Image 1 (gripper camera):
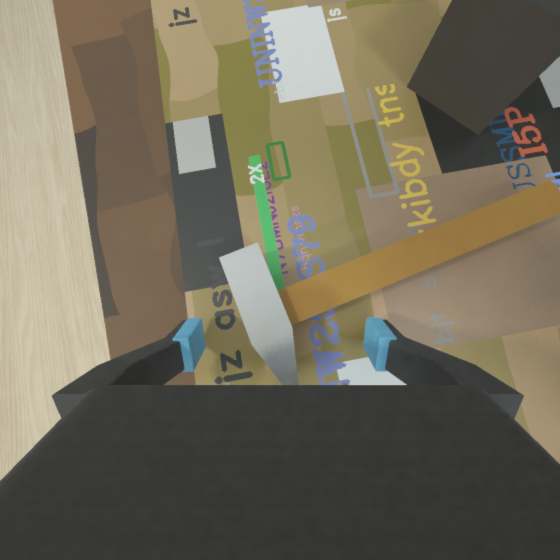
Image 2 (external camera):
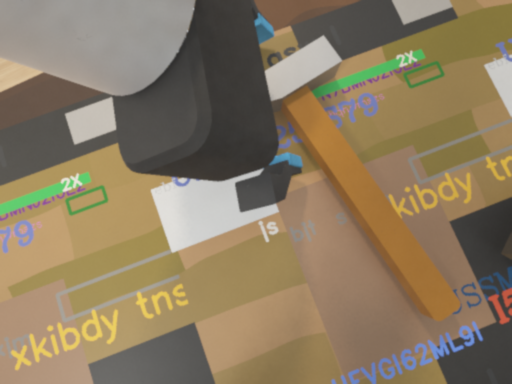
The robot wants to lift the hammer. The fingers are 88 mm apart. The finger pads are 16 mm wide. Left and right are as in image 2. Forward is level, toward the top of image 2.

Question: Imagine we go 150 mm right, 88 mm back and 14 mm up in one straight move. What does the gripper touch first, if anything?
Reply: The hammer
